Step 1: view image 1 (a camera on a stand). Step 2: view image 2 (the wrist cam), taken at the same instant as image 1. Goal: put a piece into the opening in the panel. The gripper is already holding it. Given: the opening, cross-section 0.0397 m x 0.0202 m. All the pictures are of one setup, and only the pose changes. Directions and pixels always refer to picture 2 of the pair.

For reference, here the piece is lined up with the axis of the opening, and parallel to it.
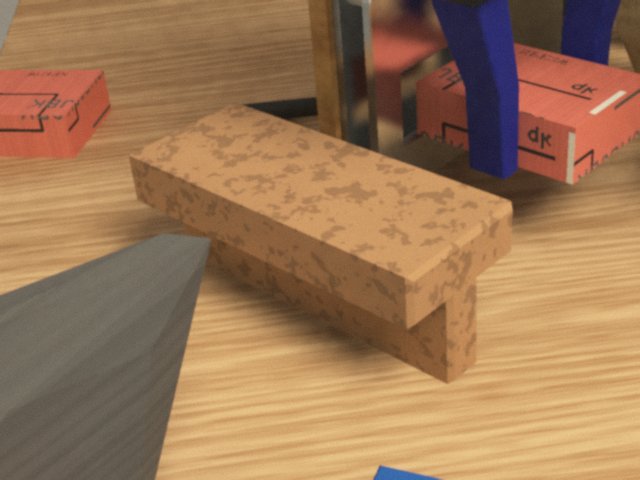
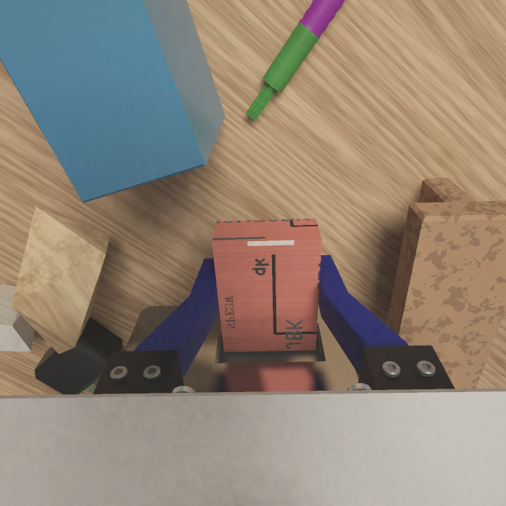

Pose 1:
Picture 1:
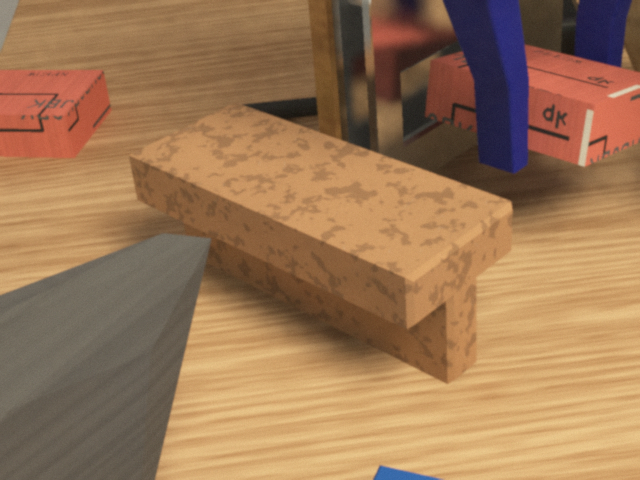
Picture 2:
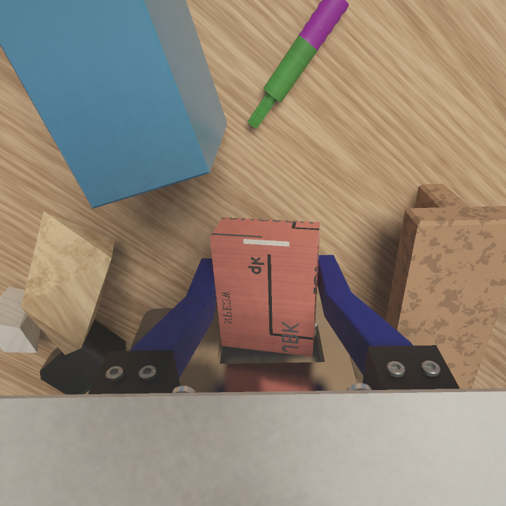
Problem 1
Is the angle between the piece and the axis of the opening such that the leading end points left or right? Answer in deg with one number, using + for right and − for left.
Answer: 0
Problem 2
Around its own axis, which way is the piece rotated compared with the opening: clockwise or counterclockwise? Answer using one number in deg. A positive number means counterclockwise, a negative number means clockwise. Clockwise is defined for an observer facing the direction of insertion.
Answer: -11
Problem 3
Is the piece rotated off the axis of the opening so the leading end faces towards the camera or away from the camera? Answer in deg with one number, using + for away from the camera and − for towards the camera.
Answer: 0
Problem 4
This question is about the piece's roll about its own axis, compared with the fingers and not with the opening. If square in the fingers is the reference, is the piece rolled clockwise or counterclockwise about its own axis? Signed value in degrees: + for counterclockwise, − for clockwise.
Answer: -11
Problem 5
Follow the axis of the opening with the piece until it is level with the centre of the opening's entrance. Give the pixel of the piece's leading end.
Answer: [269, 348]
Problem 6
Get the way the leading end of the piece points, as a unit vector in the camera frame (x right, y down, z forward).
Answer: [0.04, 0.87, 0.50]

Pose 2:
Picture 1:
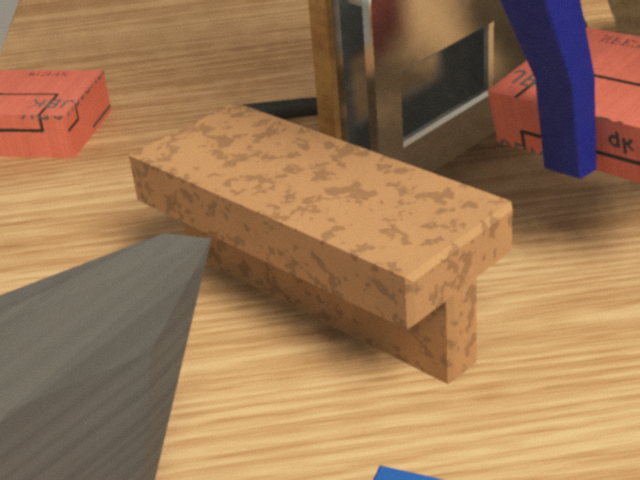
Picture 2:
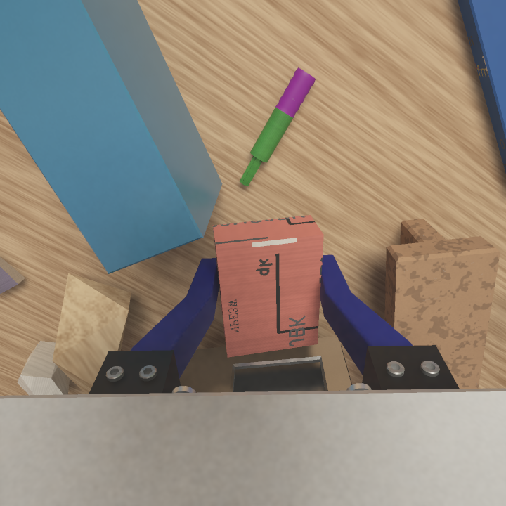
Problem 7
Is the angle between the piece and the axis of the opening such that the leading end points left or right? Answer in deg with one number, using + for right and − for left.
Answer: -5
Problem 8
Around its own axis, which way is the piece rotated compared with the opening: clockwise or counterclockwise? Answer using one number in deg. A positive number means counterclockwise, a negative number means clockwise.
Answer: 10
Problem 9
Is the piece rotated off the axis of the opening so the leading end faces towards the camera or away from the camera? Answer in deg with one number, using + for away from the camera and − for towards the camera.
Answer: 5
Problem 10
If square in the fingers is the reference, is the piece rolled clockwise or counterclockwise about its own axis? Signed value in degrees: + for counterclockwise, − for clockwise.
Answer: 10
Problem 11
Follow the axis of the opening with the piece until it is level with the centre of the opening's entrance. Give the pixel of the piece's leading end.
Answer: [276, 388]
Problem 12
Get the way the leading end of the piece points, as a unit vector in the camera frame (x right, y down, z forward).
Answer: [0.04, 0.86, 0.51]

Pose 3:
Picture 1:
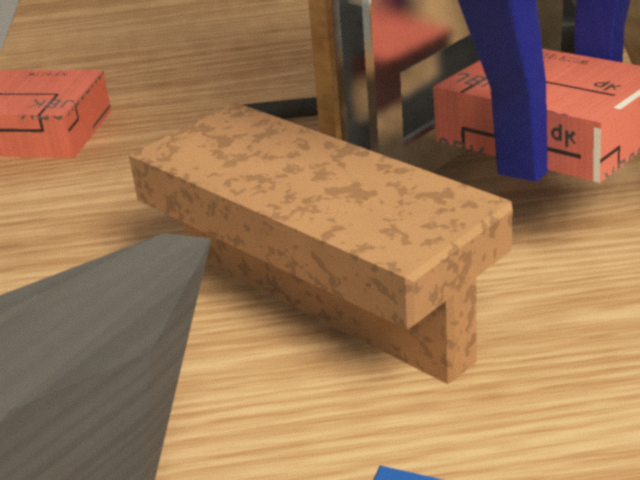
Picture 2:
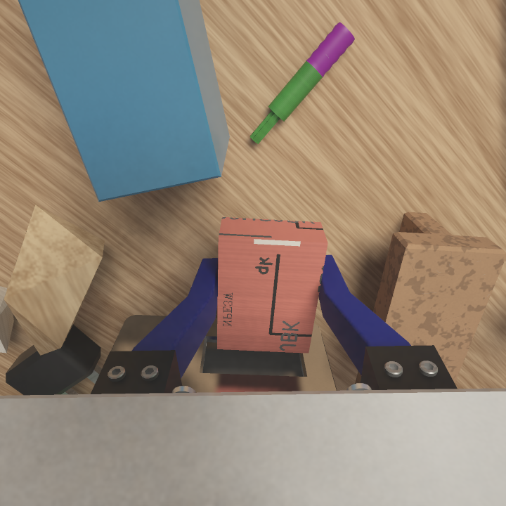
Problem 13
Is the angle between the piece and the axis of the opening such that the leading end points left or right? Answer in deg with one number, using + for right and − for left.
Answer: 0
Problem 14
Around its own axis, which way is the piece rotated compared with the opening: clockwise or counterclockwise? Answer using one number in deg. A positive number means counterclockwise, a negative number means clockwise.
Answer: -1
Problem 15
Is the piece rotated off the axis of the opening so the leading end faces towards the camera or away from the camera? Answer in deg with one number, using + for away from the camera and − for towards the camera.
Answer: 4
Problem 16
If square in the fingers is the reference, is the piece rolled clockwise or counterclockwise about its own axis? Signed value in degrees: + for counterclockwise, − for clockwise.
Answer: 1
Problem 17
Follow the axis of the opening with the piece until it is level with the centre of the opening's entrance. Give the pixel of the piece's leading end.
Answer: [260, 357]
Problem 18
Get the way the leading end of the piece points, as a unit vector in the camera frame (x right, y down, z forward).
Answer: [-0.06, 0.86, 0.50]

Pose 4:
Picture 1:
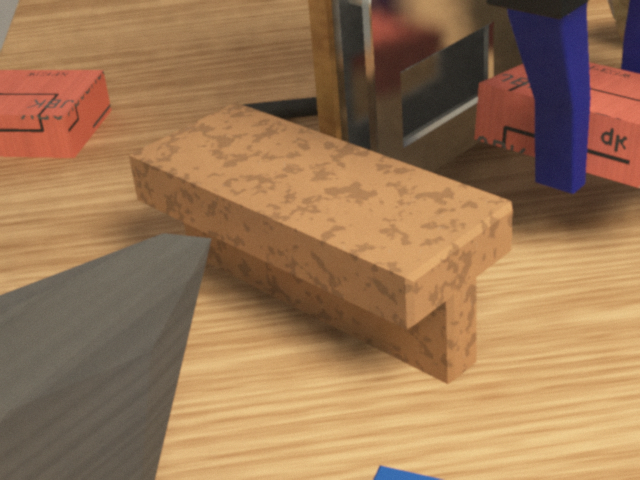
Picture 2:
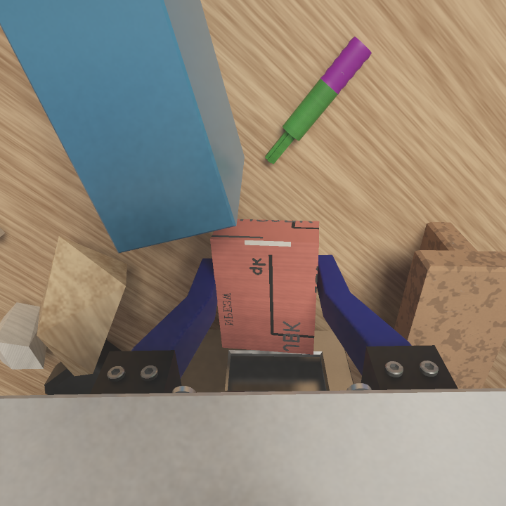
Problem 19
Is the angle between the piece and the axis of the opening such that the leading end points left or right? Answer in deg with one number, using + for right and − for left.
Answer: 3
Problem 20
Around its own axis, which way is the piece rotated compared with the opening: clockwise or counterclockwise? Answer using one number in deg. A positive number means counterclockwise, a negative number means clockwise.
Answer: -8
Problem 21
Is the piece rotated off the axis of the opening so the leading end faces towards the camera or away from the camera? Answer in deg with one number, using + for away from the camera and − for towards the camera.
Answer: 0
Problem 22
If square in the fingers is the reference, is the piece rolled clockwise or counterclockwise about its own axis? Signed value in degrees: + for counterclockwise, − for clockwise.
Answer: -8
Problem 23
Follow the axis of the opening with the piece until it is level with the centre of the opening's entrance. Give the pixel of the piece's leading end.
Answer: [268, 369]
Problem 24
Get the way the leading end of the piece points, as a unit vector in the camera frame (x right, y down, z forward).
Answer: [0.04, 0.86, 0.51]

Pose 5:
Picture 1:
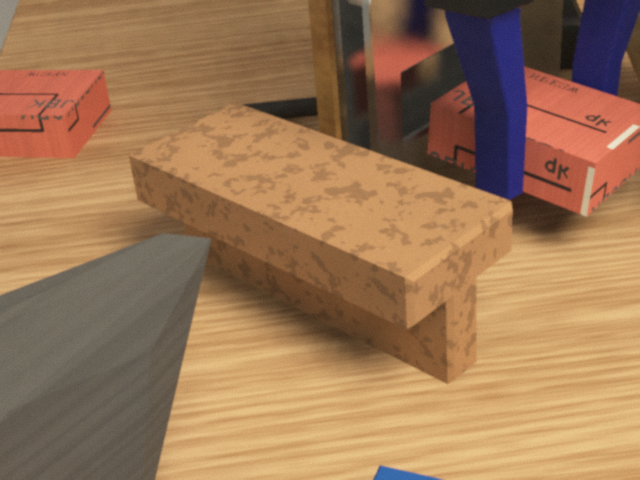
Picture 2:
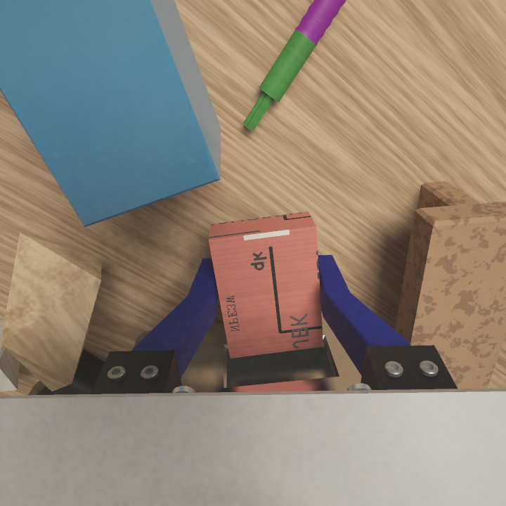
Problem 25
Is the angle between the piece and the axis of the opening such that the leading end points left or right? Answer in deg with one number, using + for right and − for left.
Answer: 4
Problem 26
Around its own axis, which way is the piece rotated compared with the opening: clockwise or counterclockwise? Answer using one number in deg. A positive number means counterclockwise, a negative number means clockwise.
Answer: -1
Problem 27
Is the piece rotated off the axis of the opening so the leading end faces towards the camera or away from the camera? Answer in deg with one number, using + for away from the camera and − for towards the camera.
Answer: -5
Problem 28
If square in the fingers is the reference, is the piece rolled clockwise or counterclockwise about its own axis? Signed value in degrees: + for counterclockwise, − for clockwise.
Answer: 4
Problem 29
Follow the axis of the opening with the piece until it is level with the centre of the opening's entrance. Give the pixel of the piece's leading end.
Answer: [275, 349]
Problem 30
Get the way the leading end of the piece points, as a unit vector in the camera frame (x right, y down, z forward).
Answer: [0.12, 0.91, 0.41]
